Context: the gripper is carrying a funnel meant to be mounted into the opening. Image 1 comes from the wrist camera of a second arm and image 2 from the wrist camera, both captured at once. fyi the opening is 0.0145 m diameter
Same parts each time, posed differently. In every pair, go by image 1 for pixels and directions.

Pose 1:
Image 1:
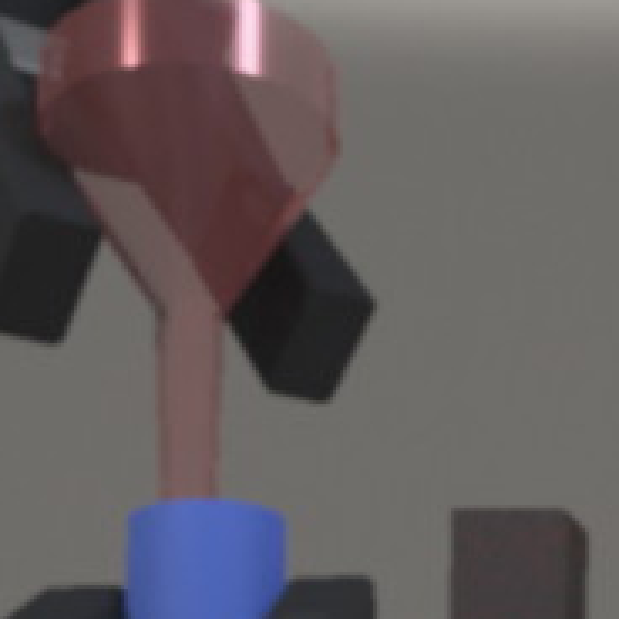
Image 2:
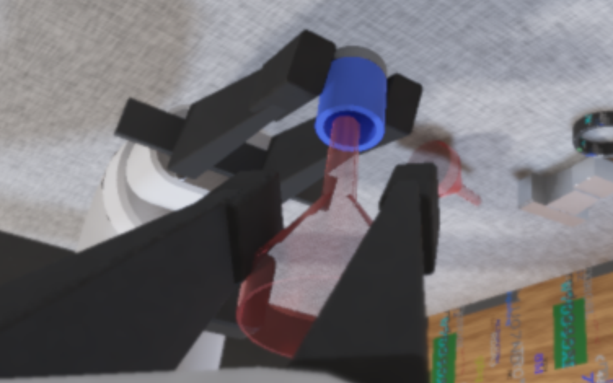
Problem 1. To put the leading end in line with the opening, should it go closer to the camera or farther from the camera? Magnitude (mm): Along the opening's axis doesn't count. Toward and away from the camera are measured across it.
4.2 mm closer
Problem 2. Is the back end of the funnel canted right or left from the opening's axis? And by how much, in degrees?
0°
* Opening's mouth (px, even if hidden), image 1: [207, 522]
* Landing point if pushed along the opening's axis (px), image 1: [188, 532]

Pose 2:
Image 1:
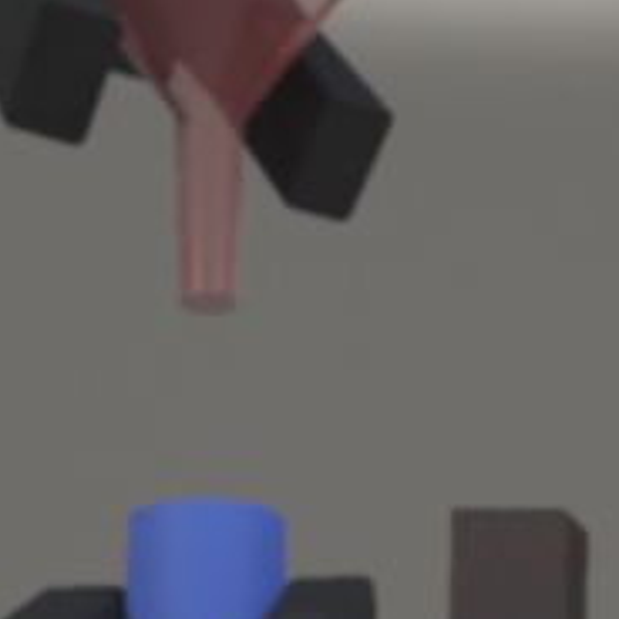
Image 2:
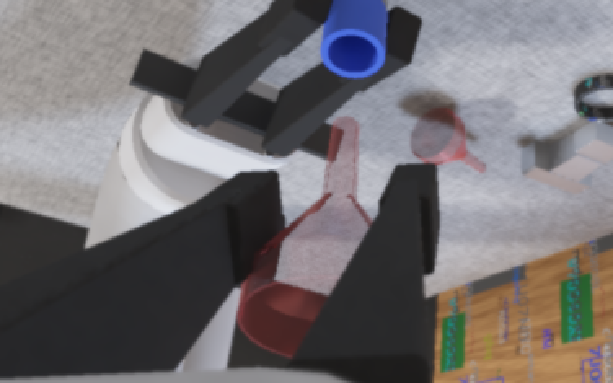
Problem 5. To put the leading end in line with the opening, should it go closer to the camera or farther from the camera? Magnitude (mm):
0.0 mm
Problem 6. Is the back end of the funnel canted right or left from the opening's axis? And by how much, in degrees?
0°
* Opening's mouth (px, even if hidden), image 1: [207, 522]
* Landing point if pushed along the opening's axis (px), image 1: [207, 522]

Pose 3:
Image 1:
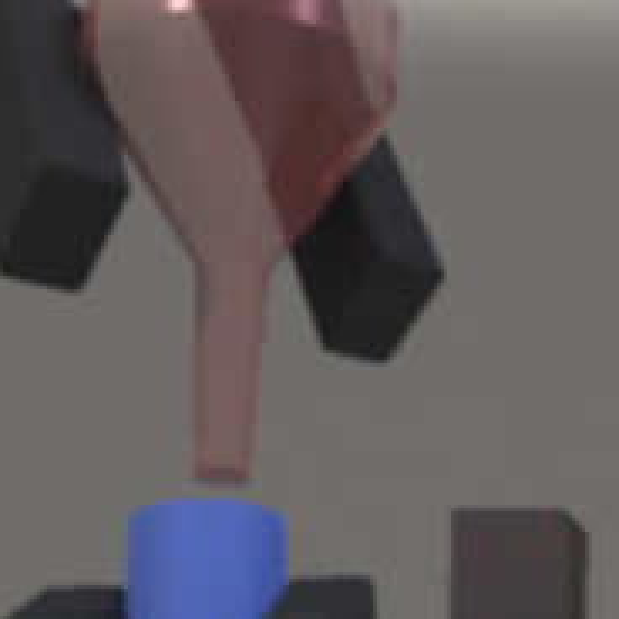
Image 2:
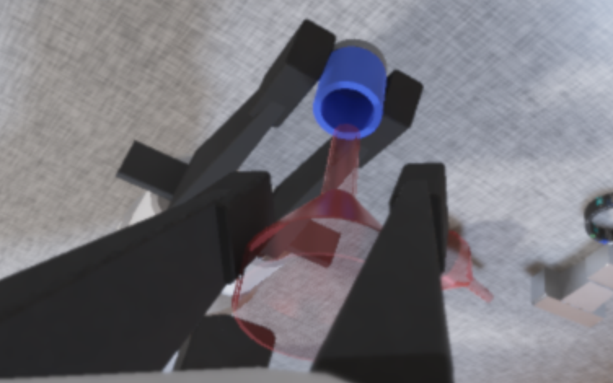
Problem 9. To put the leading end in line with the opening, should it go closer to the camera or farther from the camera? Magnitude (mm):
4.5 mm farther
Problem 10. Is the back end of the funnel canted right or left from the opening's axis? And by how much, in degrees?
3° right
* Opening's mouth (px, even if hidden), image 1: [207, 522]
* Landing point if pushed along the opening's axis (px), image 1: [222, 511]

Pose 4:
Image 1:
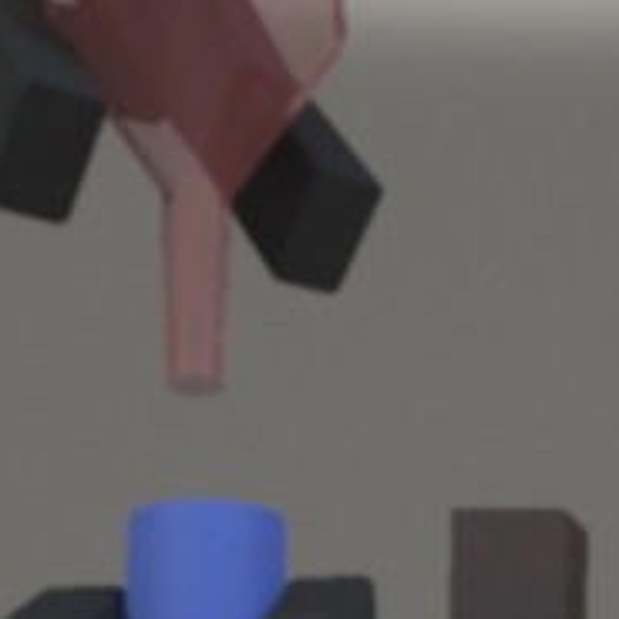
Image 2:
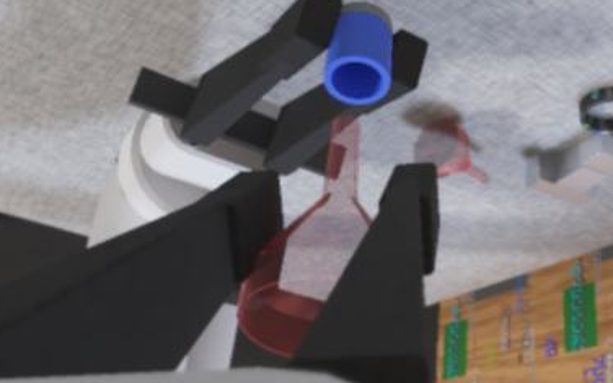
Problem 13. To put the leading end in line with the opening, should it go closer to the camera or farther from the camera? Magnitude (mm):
0.4 mm farther
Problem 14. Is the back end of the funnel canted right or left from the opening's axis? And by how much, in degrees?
0°
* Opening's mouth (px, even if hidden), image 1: [207, 522]
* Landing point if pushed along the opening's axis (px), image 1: [194, 521]

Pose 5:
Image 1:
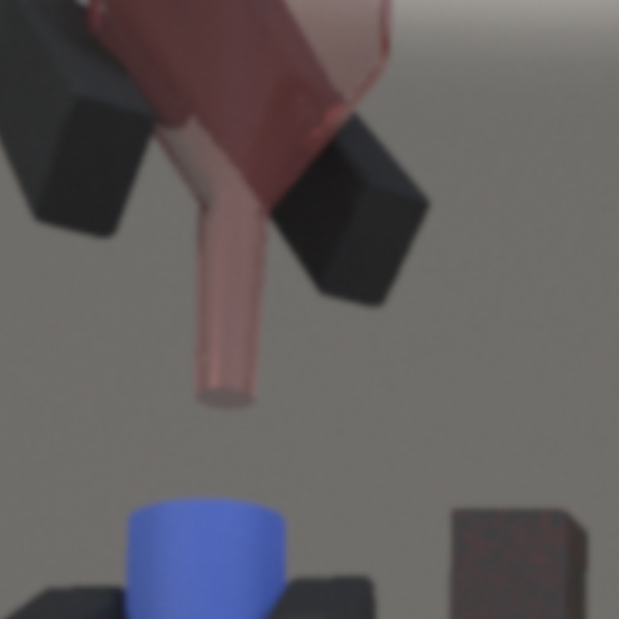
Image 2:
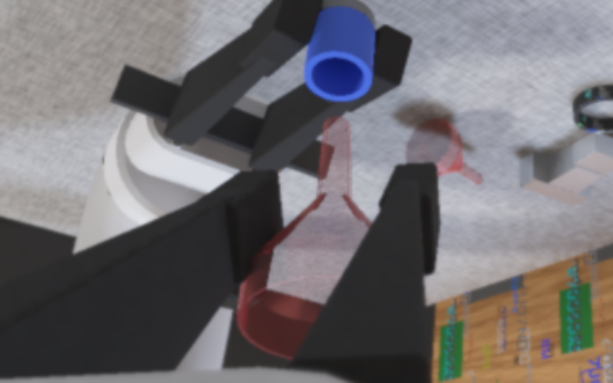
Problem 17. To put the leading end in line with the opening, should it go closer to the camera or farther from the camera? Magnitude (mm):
3.5 mm farther
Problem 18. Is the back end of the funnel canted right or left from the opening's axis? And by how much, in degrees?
2° right
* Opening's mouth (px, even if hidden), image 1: [207, 522]
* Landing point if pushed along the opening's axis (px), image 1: [224, 514]
